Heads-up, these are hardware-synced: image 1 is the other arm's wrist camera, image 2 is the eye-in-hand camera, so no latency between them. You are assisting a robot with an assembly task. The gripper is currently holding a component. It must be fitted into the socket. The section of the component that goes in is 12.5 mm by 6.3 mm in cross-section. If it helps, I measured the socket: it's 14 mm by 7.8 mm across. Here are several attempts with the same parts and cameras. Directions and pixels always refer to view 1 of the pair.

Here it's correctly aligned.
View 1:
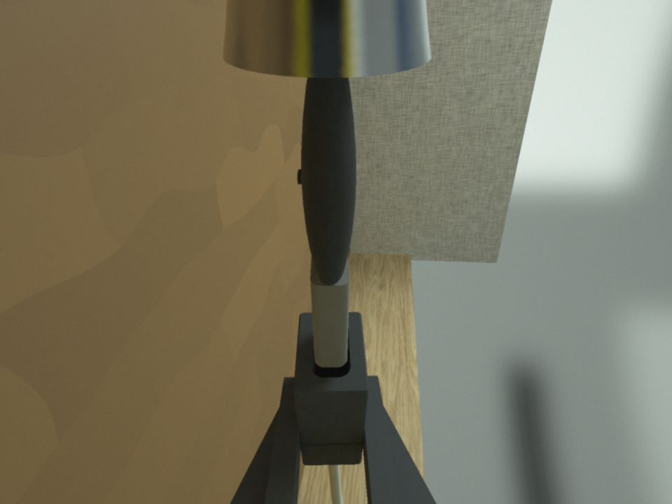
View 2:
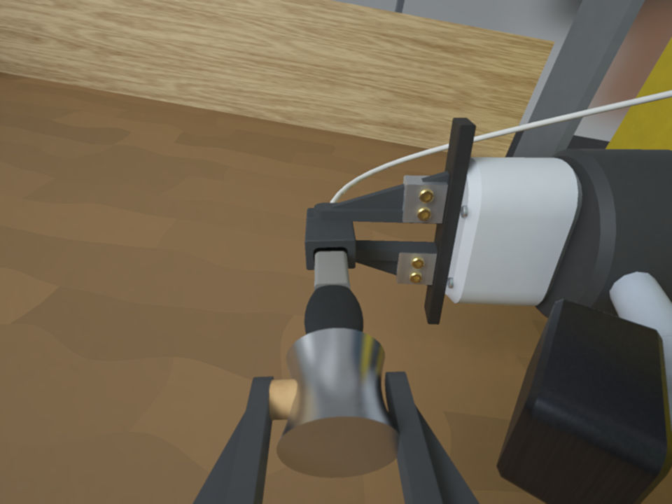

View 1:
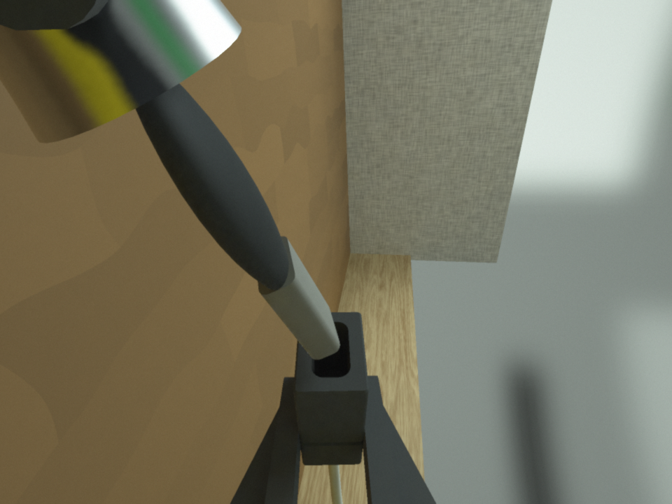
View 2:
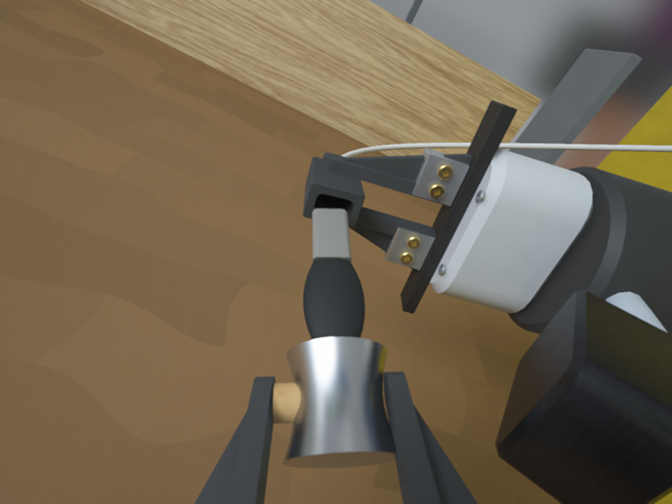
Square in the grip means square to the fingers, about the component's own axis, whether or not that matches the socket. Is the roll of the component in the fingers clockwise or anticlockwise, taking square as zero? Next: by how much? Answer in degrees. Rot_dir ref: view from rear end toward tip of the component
4.7° clockwise
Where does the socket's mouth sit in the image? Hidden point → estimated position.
(330, 347)

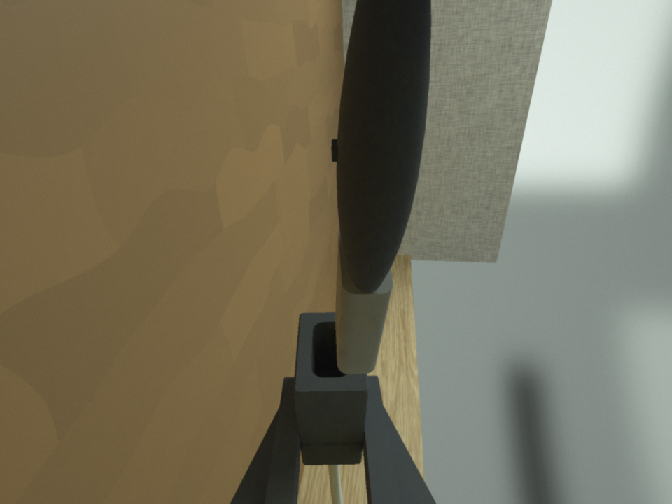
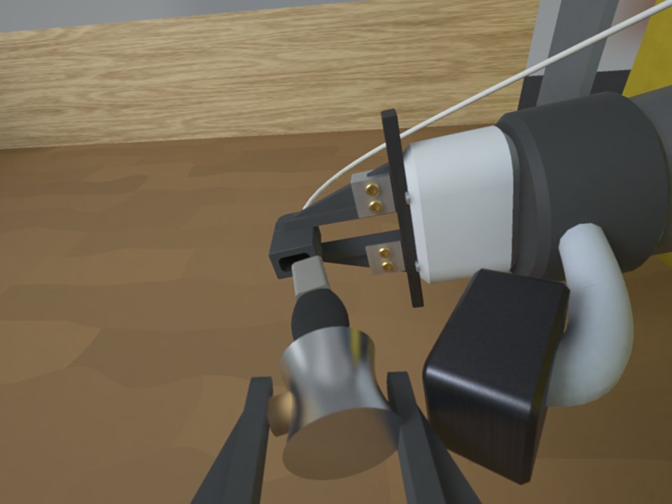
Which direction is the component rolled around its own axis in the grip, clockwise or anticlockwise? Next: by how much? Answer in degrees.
14.3° anticlockwise
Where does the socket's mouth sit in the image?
(330, 347)
